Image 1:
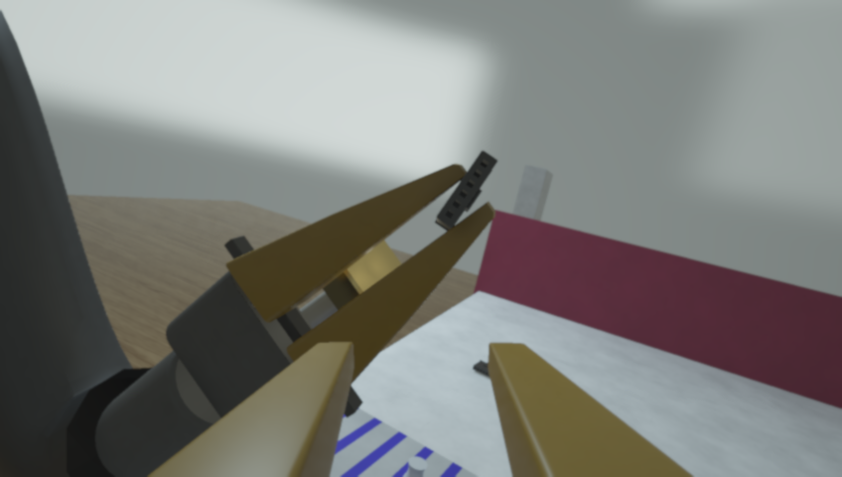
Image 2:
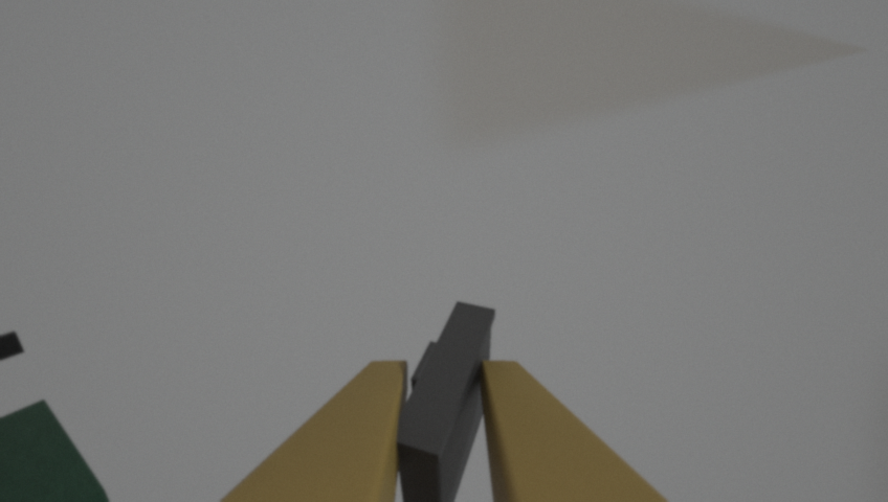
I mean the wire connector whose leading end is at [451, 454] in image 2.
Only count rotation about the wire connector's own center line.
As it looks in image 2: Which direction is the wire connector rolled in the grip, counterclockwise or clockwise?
clockwise

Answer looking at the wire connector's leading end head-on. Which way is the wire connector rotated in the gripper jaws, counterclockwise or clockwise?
counterclockwise

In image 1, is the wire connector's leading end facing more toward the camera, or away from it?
toward

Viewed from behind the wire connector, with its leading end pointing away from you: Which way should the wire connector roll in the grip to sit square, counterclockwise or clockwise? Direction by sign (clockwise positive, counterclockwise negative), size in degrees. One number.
-19

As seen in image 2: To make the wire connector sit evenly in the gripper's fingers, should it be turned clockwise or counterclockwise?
counterclockwise

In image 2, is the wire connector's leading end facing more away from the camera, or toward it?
away
